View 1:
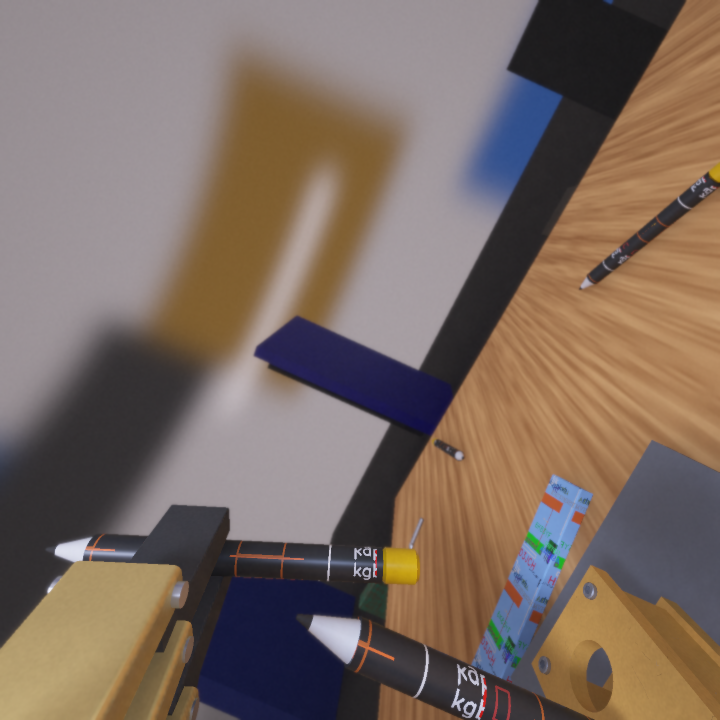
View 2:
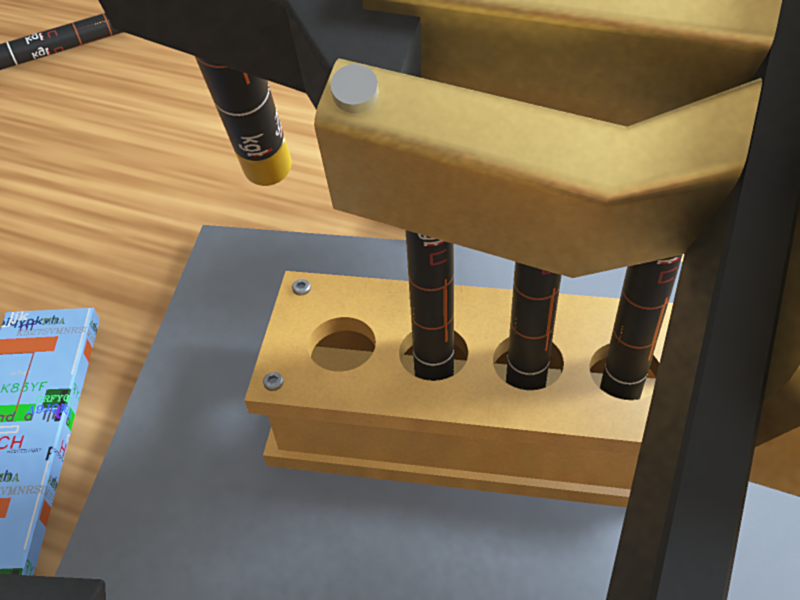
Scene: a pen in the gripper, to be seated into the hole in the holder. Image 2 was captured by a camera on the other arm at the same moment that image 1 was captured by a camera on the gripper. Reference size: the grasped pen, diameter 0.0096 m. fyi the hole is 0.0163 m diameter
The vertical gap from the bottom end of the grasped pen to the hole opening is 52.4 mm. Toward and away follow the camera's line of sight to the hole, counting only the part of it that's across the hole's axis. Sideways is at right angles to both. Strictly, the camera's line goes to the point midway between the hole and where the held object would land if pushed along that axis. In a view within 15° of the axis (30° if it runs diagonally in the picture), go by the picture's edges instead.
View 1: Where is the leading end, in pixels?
[417, 566]
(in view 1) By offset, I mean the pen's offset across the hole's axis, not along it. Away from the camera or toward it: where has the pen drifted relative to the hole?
Away from it
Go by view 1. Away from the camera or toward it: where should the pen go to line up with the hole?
Toward it
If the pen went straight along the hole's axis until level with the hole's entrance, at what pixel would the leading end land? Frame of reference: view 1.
[576, 637]
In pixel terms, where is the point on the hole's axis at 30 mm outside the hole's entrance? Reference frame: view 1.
[491, 630]
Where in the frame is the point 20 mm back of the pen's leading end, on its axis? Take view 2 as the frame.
[247, 110]
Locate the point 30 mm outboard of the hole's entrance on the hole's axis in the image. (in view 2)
[327, 257]
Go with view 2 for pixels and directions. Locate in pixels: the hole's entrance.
[341, 343]
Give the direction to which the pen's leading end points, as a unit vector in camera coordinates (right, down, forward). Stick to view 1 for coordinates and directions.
[1.00, 0.06, 0.03]
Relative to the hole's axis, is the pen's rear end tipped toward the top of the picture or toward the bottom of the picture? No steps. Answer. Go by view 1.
down
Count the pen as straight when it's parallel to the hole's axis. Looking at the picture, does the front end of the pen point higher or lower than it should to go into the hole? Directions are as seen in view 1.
higher
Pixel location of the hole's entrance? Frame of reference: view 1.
[590, 674]
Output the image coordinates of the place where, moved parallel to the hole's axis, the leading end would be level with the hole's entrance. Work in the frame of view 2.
[304, 331]
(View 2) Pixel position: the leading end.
[267, 166]
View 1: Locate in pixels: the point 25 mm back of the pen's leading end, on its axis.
[333, 562]
